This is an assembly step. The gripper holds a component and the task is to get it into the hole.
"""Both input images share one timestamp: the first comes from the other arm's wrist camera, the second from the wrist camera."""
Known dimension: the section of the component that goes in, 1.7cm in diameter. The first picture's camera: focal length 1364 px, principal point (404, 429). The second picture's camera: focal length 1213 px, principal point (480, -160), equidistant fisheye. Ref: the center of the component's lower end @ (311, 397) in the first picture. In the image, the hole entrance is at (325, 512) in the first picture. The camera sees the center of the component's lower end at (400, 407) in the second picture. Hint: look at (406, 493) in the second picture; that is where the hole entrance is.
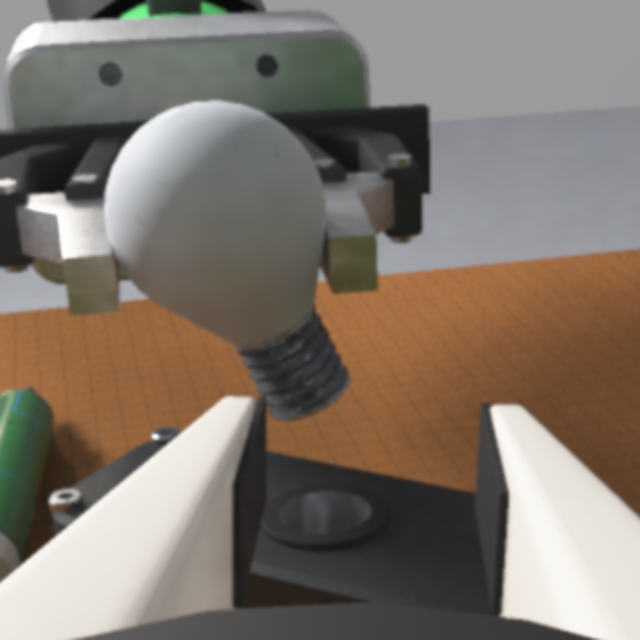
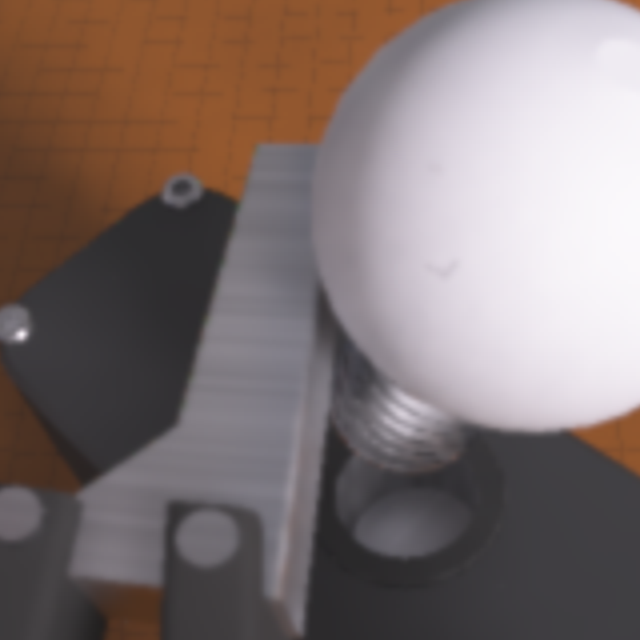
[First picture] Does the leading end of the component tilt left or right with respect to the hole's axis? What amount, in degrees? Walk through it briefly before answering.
Leading end at (311, 397)
50 mm back along its center line: (187, 156)
If it were straight, that would be at (296, 128)
The difference has a component of 110.3 px left
At about 5.93 px/mm, that's 110.3 / 5.93 = 18.6 mm
Its back end leans asin(18.6 / 50) = 22° that way, so its leading end points right
So: right, 22°
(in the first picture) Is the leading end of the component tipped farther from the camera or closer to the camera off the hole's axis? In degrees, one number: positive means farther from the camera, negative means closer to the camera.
+2
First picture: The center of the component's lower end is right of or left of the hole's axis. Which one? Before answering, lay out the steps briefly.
Leading end at (311, 397), hole at (325, 512)
Gap along the axis ≈ 24.0 mm
Pushed straight in, it lands at (317, 512)
Its miss has a component of 7.2 px left
Scale that way ≈ 5.21 px/mm
Offset = 7.2 / 5.21 = 1.4 mm
So: left
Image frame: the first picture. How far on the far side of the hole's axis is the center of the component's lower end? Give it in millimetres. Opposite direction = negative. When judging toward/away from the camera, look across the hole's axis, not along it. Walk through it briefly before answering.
The first picture: leading end at (311, 397), hole at (325, 512)
The second picture: leading end at (400, 407), hole at (406, 493)
Let g be the gap along the axis, d the offset away from the first picture's camera, and s the offset to the right in the first picture
s ≈ -1.4 mm
In the first picture it looks 21.4 mm out along the axis: 0.89 g + 0.46 d = 21.4
In the second picture it looks 9.5 mm out along the axis: 0.42 g - 0.85 d + 0.31 s = 9.5
Solving: g = 24.0 mm, d = 0.2 mm
So: +0.2
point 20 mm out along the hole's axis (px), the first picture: (320, 417)
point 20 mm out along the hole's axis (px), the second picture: (391, 421)
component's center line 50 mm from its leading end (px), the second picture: (588, 129)
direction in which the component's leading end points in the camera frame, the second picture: [-0.34, 0.76, 0.55]
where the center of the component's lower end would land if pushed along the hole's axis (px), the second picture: (417, 496)
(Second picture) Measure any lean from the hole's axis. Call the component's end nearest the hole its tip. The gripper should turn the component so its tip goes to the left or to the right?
So the tip goes to the right.
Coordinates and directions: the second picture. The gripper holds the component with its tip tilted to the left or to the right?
The tip is tilted to the left.
